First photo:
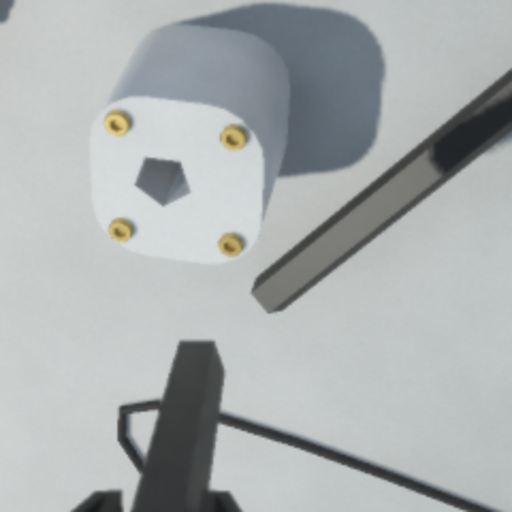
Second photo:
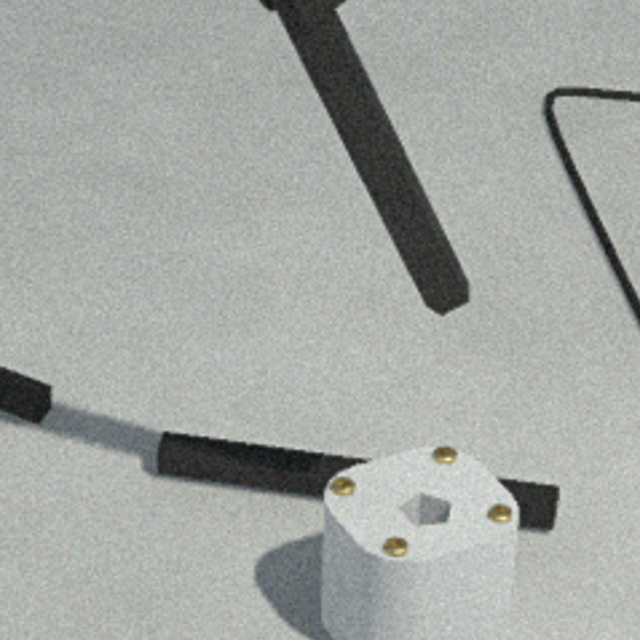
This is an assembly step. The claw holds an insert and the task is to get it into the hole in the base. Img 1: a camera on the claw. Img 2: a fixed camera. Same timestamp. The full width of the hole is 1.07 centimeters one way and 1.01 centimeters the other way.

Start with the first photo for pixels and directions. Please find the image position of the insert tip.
(197, 362)
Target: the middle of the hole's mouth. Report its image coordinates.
(162, 180)
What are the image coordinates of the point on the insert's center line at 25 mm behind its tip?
(187, 408)
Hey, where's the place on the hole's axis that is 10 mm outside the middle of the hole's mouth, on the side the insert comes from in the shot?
(149, 209)
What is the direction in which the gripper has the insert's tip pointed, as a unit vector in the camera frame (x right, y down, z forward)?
[0.00, -0.27, 0.96]
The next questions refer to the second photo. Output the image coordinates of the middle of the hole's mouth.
(426, 510)
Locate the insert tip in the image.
(449, 298)
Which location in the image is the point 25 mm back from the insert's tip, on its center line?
(399, 197)
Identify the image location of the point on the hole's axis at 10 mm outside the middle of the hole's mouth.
(428, 468)
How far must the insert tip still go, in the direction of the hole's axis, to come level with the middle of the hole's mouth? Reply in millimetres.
36 mm
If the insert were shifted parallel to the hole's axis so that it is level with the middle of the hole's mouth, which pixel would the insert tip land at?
(439, 455)
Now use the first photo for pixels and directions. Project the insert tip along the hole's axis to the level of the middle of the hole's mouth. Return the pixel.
(238, 241)
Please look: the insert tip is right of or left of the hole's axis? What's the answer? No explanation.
right
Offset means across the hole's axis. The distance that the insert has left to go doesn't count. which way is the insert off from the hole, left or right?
right
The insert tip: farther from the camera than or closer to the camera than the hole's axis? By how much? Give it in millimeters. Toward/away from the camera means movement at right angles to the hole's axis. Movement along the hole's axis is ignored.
6 mm farther
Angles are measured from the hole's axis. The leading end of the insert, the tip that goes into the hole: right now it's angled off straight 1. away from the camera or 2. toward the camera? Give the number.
1
